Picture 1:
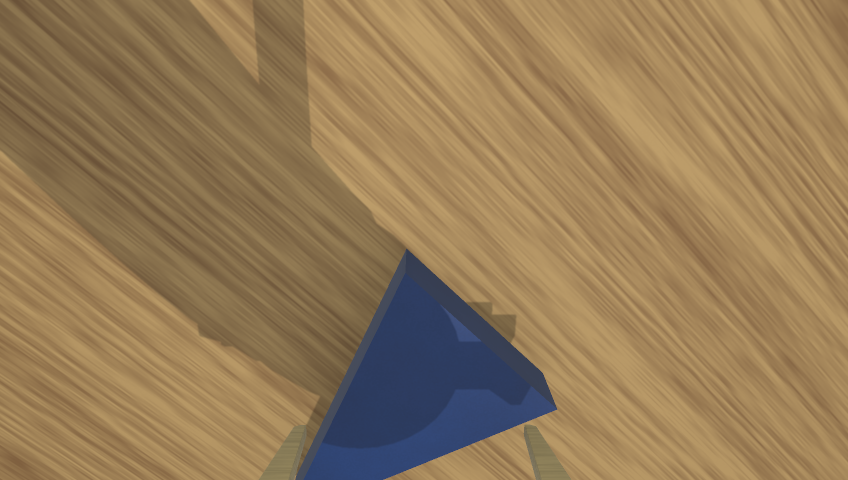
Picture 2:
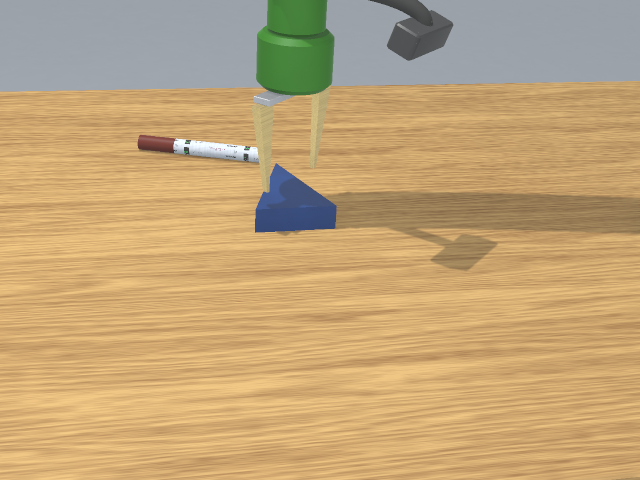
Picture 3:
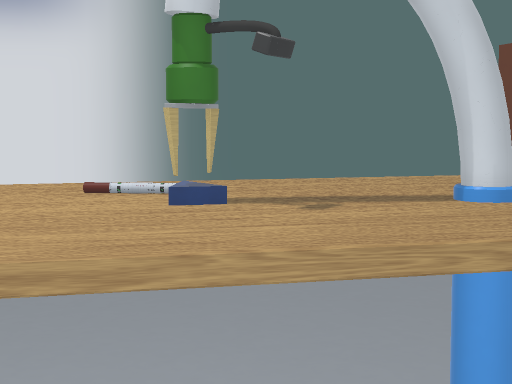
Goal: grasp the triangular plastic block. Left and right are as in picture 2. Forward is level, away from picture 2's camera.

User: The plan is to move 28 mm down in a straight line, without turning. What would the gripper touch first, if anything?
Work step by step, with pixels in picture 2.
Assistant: Path of the gripper's tip: [290, 179] to [289, 206]
Height above the table: 37 mm to 9 mm
After 15 mm, a finger hits the triangular plastic block at [265, 204].
Answer: The triangular plastic block
